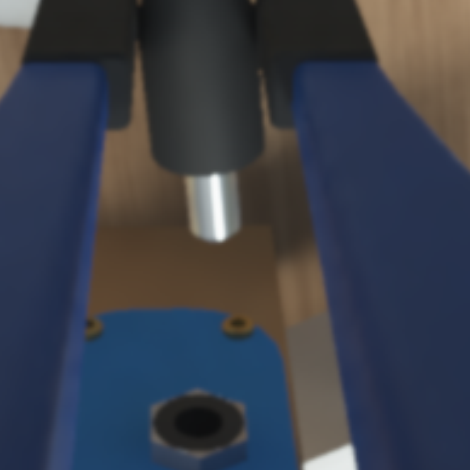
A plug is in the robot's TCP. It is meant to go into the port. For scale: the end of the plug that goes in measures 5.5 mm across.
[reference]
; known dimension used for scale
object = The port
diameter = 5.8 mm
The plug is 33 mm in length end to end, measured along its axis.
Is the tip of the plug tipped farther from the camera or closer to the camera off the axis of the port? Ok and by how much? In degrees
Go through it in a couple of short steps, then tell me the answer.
Tip at (216, 230)
20 mm back along its center line: (201, 71)
If it were straight, that would be at (217, 66)
The difference has a component of 4.2 px closer to the camera
At about 4.06 px/mm, that's 4.2 / 4.06 = 1.0 mm
Its back end leans asin(1.0 / 20) = 3° that way, so its tip points farther from the camera
So: 3° farther
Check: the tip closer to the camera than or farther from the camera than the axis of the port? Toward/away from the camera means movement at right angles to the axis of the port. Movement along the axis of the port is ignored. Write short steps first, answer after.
Tip at (216, 230), port at (198, 422)
Gap along the axis ≈ 24.2 mm
Pushed straight in, it lands at (214, 400)
Its miss has a component of 22.3 px farther from the camera
Scale that way ≈ 5.32 px/mm
Offset = 22.3 / 5.32 = 4.2 mm
So: farther
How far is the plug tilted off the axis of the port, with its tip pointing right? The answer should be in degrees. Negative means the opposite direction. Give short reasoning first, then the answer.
Tip at (216, 230)
20 mm back along its center line: (201, 71)
If it were straight, that would be at (217, 66)
The difference has a component of 16.5 px left
At about 9.71 px/mm, that's 16.5 / 9.71 = 1.7 mm
Its back end leans asin(1.7 / 20) = 5° that way, so its tip points right
So: 5
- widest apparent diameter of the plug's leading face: 35 px
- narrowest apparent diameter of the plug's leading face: 20 px
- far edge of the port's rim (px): (198, 407)
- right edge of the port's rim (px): (223, 422)
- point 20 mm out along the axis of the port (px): (199, 283)
